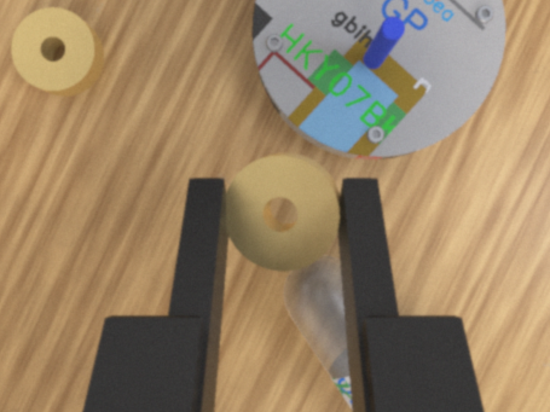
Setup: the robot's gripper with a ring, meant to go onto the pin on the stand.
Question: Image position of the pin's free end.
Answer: [393, 27]
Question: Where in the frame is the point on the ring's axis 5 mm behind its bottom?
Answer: [283, 211]
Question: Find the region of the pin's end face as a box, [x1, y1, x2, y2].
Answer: [382, 17, 403, 38]
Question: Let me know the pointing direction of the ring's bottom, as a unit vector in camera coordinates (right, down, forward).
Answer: [0.17, -0.17, 0.97]
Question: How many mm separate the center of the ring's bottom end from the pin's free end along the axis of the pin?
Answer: 6.7 mm
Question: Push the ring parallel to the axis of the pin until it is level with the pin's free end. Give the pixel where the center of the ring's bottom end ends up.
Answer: [286, 207]
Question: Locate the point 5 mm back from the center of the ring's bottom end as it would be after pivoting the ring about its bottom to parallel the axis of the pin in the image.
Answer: [286, 207]
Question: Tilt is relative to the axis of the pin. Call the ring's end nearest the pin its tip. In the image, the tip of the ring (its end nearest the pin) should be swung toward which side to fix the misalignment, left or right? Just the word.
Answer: left
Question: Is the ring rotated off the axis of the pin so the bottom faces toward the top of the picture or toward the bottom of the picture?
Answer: up
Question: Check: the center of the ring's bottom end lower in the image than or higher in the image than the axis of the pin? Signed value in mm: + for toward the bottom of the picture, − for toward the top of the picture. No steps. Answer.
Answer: 52.2
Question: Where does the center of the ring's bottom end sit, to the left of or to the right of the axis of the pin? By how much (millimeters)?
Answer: 31.0 mm left
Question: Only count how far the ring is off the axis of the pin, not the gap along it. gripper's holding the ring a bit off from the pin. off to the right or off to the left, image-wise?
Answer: to the left
